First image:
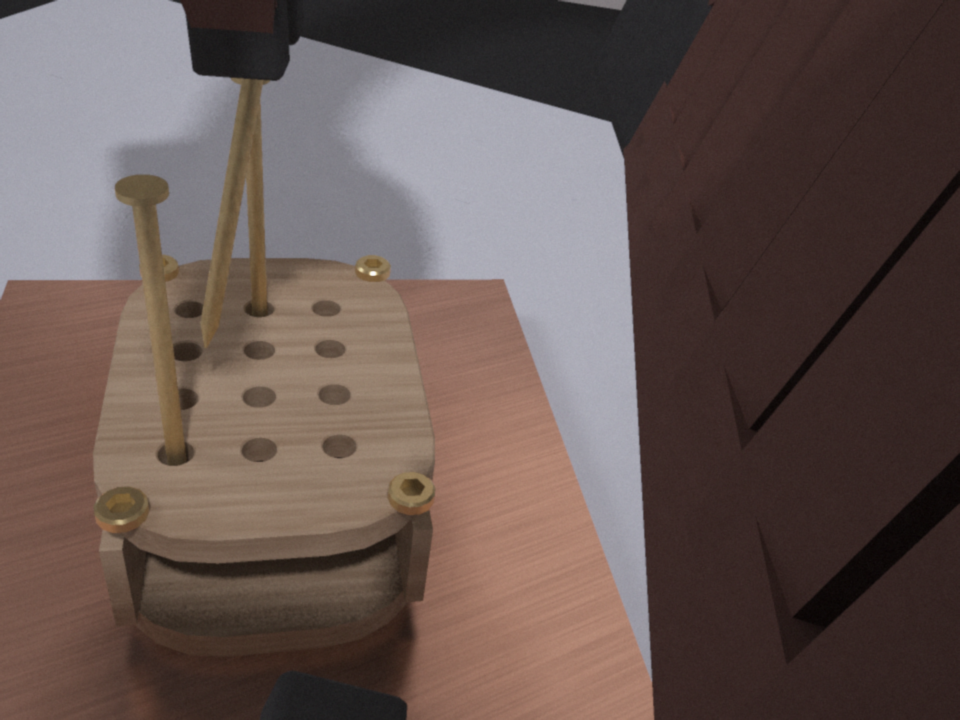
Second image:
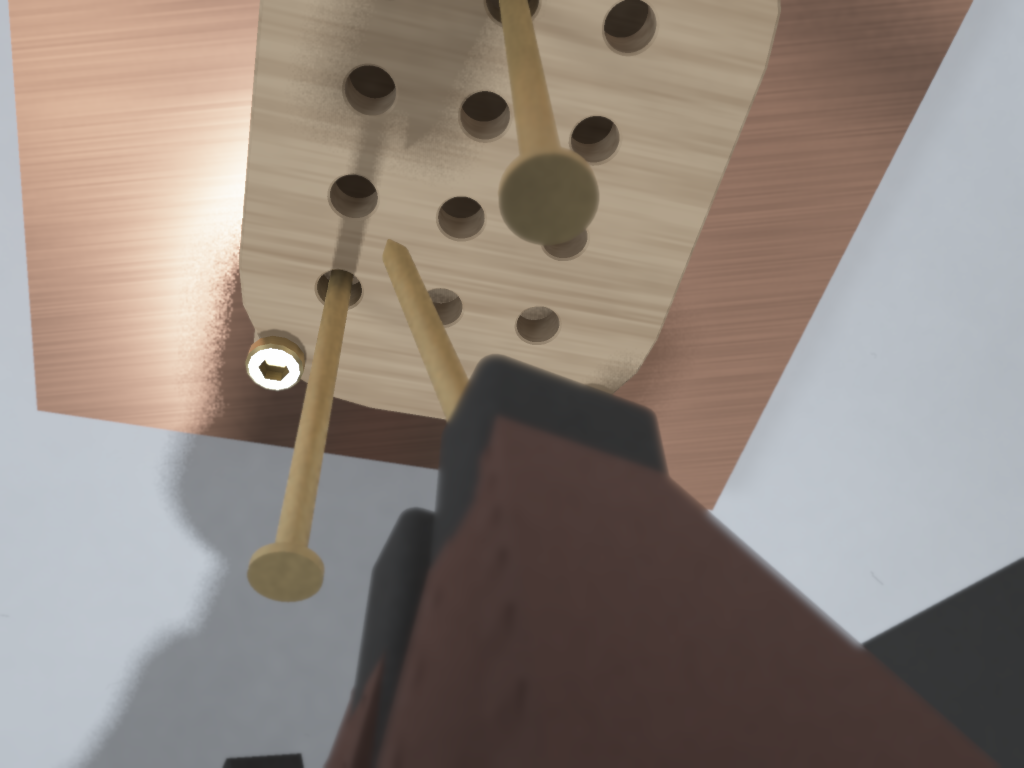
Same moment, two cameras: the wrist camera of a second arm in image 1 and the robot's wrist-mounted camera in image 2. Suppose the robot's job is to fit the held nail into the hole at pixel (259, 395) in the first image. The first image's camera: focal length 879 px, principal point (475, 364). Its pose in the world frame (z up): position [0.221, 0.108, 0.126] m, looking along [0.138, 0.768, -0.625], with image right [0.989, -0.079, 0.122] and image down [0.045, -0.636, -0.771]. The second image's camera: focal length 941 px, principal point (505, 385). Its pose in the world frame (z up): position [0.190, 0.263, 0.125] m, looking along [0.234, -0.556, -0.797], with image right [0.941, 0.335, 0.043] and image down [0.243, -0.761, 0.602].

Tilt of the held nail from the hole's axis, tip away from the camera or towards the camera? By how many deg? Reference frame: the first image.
towards, 7°
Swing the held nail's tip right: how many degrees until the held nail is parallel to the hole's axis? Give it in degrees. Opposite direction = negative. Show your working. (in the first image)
Tip at (205, 347)
30 mm back along its center line: (238, 163)
If it were straight, that would be at (189, 170)
The difference has a component of 48.4 px right
At about 7.7 px/mm, that's 48.4 / 7.7 = 6.3 mm
Its rear end leans asin(6.3 / 30) = 12° that way, so its tip points left
Answer: 12
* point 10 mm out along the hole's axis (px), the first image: (257, 347)
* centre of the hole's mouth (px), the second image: (461, 218)
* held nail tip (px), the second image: (389, 240)
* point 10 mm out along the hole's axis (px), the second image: (462, 263)
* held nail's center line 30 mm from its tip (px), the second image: (455, 393)
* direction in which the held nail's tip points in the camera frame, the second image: [-0.27, -0.51, 0.82]
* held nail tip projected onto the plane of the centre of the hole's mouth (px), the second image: (393, 199)
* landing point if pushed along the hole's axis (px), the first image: (209, 394)
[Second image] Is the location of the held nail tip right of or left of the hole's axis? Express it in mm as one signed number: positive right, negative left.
-7.6
